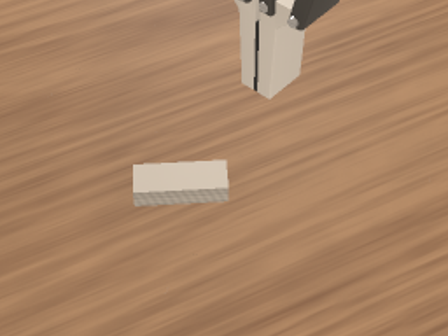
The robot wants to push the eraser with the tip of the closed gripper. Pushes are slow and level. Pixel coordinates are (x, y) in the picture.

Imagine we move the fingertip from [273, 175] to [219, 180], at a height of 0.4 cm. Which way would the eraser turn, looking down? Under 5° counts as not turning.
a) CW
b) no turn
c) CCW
b
